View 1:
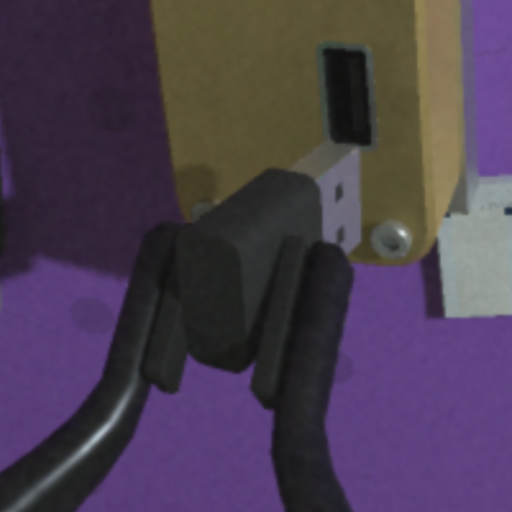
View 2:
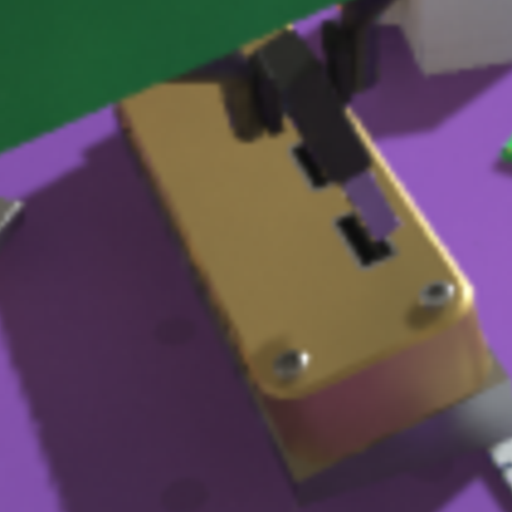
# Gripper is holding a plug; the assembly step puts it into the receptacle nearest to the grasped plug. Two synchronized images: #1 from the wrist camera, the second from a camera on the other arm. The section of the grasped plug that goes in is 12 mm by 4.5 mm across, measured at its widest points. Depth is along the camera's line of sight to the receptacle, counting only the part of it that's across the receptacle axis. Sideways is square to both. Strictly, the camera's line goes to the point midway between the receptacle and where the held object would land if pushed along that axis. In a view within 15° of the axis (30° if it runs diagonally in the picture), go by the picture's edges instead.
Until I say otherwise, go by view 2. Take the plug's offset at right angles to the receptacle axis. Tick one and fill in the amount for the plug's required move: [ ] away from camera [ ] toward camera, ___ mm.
Away from camera, 6.9 mm
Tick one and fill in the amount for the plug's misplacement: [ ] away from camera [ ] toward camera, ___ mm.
Toward camera, 6.9 mm
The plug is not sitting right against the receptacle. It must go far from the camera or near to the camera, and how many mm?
Far from the camera, by 6.9 mm.
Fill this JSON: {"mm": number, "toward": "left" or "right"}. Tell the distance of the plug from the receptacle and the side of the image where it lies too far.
{"mm": 2.7, "toward": "right"}
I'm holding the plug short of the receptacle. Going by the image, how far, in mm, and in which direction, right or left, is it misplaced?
2.7 mm, right
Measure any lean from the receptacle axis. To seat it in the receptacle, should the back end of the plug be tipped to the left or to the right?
right
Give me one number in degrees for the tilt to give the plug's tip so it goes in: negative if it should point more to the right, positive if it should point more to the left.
+10°
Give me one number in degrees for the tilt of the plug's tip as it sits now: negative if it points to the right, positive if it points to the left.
-10°
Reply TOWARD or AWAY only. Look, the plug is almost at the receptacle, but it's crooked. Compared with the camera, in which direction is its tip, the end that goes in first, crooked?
TOWARD
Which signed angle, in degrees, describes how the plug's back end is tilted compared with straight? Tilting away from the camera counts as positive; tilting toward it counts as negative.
+7°
